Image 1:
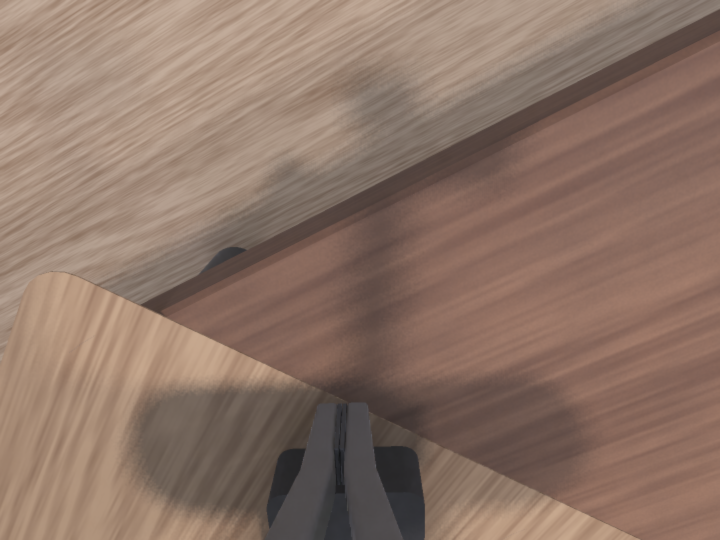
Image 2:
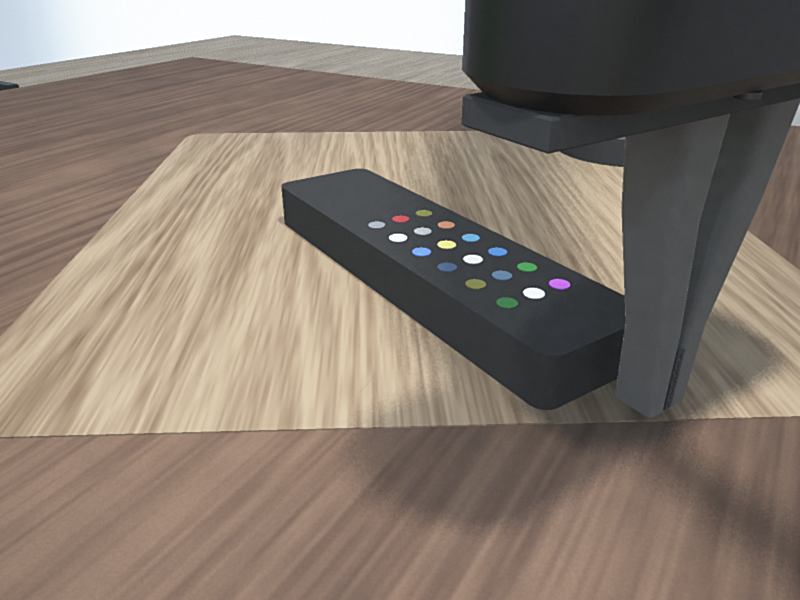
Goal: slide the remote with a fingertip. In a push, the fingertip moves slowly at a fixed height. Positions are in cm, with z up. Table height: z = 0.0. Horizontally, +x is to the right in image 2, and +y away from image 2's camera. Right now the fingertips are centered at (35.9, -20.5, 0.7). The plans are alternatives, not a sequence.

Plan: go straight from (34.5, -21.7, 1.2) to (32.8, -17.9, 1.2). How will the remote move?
It slides along with almost no turn.

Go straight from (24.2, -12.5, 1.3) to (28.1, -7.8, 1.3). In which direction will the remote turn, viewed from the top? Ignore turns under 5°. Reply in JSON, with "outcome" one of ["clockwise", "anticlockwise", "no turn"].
{"outcome": "clockwise"}

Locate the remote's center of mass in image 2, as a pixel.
(428, 256)

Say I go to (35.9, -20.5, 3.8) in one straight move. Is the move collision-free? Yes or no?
Yes

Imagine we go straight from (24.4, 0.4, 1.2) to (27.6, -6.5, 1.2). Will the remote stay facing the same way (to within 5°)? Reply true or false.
true

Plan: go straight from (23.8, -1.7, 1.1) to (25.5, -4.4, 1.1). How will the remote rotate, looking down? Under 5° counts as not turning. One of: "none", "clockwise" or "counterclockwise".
none

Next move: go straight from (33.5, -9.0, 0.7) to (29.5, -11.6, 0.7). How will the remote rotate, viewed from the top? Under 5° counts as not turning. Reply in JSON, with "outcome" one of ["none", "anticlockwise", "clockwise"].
{"outcome": "none"}

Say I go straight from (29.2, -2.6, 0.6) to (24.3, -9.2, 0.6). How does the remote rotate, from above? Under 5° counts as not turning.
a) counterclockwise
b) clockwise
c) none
a

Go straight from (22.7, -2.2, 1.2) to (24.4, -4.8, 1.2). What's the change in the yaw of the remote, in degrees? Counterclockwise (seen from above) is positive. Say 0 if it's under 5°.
0

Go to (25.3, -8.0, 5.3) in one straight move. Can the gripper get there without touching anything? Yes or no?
No
